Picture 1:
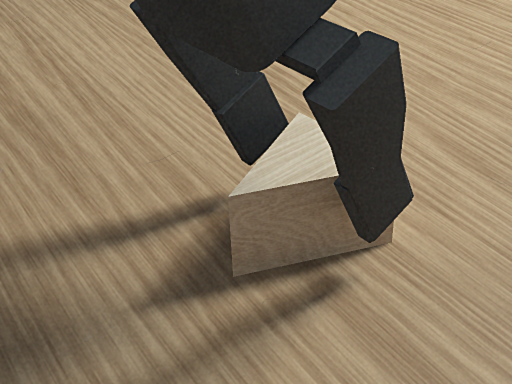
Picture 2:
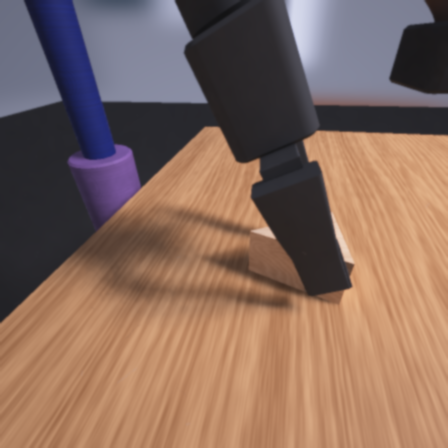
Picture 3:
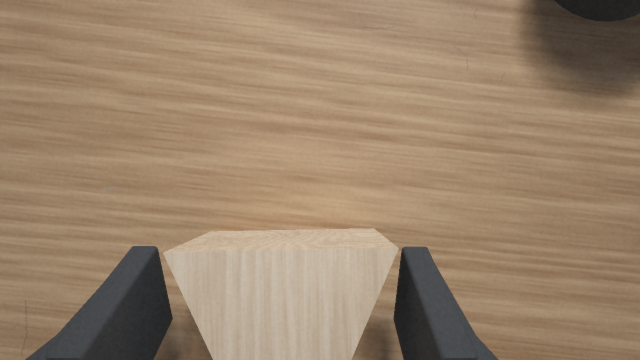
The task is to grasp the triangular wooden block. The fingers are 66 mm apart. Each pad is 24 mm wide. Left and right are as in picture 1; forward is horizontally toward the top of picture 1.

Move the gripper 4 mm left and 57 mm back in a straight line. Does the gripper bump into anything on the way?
Yes.
